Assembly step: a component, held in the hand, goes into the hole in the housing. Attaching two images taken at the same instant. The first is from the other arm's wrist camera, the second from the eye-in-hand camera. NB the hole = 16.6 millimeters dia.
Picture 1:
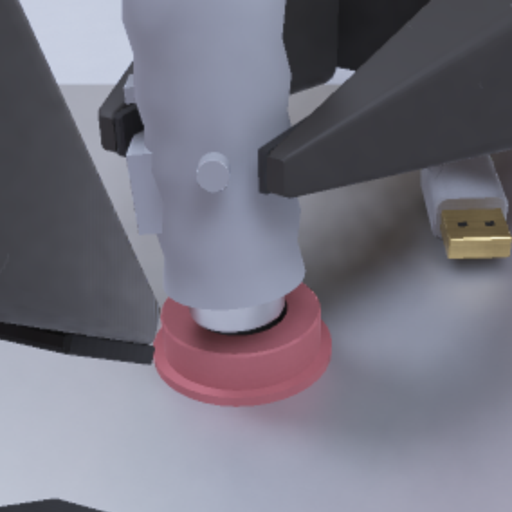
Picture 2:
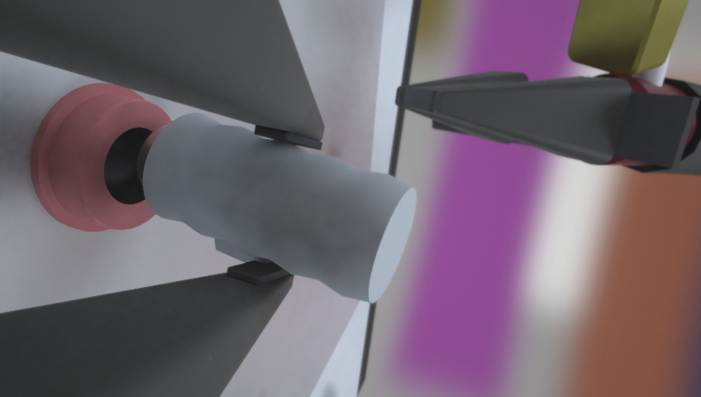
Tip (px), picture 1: (237, 309)
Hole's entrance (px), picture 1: (240, 308)
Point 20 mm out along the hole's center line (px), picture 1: (234, 204)
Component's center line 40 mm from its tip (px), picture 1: (210, 69)
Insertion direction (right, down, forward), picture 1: [0.05, 0.78, 0.63]
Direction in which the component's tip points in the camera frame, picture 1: [0.10, 0.83, 0.55]
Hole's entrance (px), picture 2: (136, 166)
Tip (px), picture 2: (166, 159)
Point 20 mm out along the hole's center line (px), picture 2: (217, 186)
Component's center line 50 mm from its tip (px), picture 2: (373, 237)
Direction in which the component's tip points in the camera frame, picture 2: [-0.89, -0.32, 0.32]
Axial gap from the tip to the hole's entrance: 3.2 mm
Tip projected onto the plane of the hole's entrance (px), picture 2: (154, 156)
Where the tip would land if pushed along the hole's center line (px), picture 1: (238, 325)
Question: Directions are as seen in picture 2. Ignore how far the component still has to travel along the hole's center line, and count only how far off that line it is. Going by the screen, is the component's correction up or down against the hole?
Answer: The correction is down on the screen.
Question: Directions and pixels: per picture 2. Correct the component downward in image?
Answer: Yes
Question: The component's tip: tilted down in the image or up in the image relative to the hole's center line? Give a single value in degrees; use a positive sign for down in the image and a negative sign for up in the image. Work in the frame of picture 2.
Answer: -6
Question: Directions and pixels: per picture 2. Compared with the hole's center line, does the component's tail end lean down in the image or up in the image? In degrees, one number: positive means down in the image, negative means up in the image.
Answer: 6
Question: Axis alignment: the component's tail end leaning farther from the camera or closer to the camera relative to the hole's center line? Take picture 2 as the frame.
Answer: Closer
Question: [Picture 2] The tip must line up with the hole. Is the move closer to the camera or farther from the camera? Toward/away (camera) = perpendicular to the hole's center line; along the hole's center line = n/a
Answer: Closer
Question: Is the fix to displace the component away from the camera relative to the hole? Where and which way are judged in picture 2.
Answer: No
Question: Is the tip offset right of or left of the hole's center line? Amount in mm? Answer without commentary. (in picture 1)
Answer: Left, 0.5 mm
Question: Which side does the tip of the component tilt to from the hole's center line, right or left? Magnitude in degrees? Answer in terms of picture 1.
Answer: Right, 3°
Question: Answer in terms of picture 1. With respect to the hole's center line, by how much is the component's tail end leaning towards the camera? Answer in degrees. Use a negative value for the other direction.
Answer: -6
